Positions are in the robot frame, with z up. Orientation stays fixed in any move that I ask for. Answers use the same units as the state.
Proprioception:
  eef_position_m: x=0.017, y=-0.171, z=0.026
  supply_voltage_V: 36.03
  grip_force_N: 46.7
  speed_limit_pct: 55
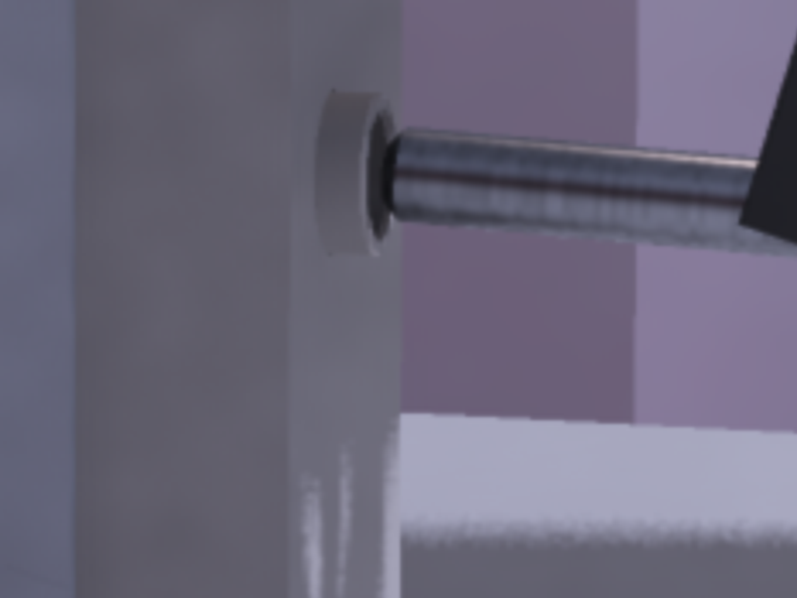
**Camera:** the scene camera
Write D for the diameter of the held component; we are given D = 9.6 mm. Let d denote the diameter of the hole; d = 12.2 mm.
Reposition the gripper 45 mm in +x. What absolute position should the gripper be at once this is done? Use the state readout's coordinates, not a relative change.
x=0.062, y=-0.171, z=0.026
